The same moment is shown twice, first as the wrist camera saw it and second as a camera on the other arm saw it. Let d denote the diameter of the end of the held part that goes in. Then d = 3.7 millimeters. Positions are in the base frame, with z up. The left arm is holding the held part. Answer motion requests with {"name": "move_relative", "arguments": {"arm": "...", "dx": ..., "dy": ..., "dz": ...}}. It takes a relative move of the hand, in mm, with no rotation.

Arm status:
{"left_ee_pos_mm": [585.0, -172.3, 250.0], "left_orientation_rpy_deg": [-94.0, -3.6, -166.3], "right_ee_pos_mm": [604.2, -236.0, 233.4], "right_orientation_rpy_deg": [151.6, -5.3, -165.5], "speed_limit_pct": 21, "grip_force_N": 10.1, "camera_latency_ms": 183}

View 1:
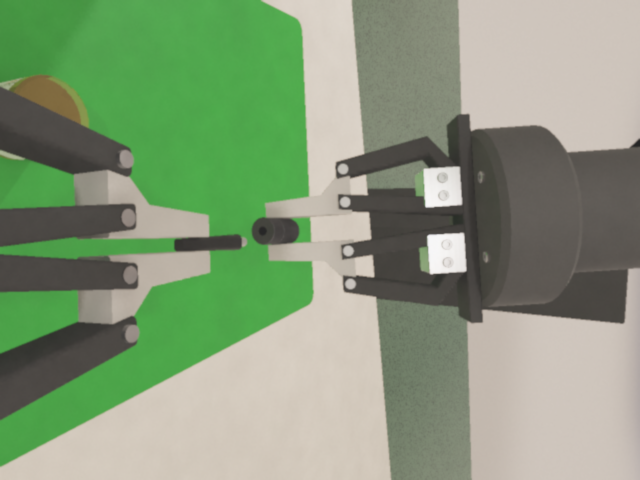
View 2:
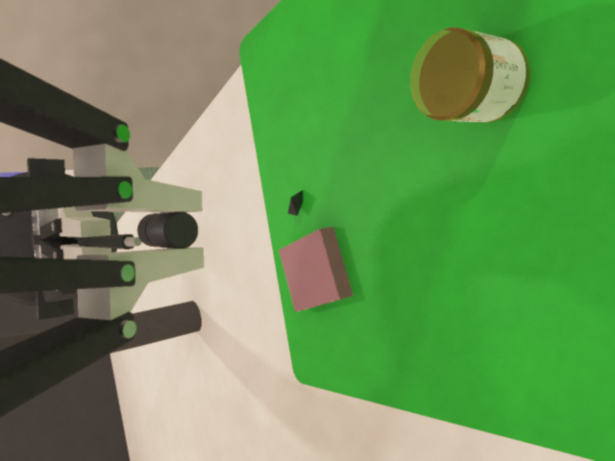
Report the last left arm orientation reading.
[-94.0, -3.6, -166.3]

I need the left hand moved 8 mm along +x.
{"name": "move_relative", "arguments": {"arm": "left", "dx": 8.0, "dy": 0.0, "dz": 0.0}}
